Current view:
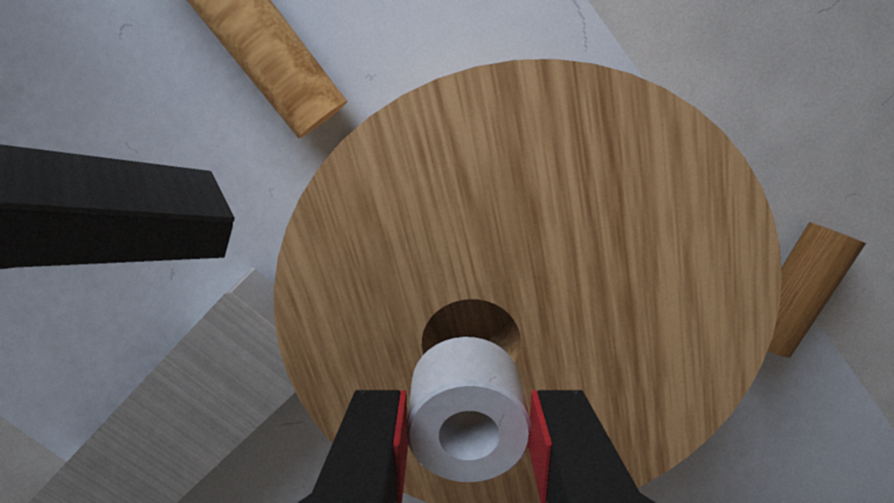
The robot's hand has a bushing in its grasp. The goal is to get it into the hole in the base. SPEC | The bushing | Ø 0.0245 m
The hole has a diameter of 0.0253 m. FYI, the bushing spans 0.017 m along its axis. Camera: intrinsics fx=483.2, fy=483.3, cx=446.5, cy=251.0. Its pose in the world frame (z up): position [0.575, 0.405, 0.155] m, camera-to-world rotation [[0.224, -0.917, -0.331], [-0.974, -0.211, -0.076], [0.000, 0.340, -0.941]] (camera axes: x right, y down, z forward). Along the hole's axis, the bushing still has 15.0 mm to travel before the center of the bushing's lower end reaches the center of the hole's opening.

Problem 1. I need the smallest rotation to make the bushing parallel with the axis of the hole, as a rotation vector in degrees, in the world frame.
[0, 0, 0]
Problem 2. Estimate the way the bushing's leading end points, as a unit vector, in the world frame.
[0.00, 0.00, -1.00]
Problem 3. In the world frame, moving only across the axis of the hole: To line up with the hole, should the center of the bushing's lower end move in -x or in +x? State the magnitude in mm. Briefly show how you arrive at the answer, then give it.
Move right ≈ 2.0 mm, along [0.30, -0.95, 0.00]
Move away from the camera ≈ -1.4 mm, along [-0.95, -0.30, 0.00]
x: 2.0 × 0.3 + -1.4 × -0.95 = 1.9 mm
So: +x, 1.9 mm
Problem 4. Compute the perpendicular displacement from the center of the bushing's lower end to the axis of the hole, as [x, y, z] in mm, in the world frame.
[2.0, -1.4, 0.0]
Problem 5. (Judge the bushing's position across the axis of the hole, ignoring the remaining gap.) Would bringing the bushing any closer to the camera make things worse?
No
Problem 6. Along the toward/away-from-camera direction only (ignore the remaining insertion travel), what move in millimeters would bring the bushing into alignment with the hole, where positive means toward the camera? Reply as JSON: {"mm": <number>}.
{"mm": 1.4}
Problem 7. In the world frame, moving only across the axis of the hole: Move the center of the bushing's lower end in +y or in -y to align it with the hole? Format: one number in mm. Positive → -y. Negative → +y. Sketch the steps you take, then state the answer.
Move right ≈ 2.0 mm, along [0.30, -0.95, 0.00]
Move away from the camera ≈ -1.4 mm, along [-0.95, -0.30, 0.00]
y: 2.0 × -0.95 + -1.4 × -0.3 = -1.5 mm
So: 1.5
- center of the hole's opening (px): (471, 344)
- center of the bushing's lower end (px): (465, 384)
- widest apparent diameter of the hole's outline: 99 px
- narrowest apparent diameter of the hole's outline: 87 px
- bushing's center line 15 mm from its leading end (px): (468, 430)
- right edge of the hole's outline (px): (520, 340)
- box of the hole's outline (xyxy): [421, 299, 520, 385]
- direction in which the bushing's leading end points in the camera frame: [0.00, -0.34, 0.94]
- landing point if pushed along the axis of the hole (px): (463, 349)
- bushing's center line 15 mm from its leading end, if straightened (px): (468, 430)
